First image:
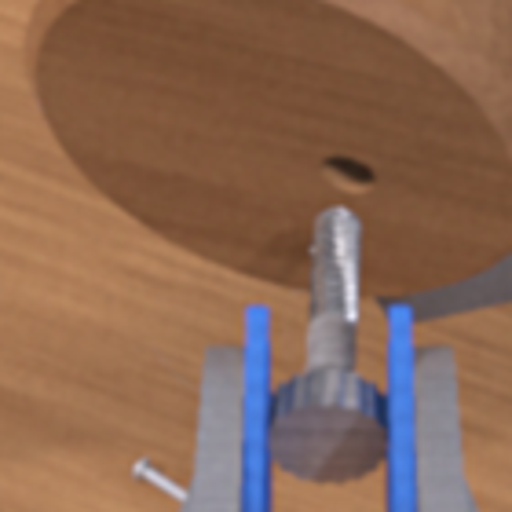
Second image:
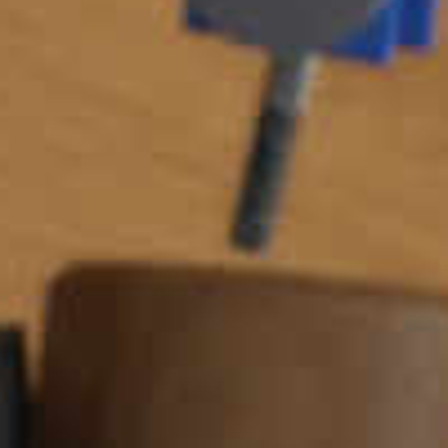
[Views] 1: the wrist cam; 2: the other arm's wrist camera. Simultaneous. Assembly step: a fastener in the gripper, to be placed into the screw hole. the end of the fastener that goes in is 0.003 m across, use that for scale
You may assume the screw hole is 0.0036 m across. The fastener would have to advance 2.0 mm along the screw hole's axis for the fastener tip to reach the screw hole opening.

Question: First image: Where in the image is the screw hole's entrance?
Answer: (348, 174)
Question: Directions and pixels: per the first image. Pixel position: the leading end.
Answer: (337, 225)
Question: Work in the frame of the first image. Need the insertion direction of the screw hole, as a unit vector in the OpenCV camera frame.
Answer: [0.29, -0.80, 0.53]
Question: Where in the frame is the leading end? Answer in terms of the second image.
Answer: (247, 249)
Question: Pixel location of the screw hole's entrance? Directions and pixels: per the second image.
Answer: (288, 285)
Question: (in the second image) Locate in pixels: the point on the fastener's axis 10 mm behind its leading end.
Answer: (284, 89)
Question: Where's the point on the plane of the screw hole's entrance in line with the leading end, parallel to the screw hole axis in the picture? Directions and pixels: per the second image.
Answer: (244, 282)
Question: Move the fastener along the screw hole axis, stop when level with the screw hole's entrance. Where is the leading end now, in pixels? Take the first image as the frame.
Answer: (346, 199)
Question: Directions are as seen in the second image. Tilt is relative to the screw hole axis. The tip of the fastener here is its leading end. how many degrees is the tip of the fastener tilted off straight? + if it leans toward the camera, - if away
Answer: -18°
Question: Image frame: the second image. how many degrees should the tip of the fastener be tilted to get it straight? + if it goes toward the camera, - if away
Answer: +18°
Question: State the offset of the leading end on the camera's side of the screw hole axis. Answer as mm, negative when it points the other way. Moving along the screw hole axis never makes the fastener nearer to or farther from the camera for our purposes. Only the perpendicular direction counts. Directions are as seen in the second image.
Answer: -1
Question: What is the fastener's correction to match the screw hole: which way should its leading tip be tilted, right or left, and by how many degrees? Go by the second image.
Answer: Right, 7 degrees
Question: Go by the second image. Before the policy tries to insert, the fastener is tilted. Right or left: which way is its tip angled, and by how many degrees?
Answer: Left, 7 degrees
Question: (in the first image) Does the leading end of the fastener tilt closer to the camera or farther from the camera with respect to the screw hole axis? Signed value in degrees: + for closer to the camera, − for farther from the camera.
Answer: -15
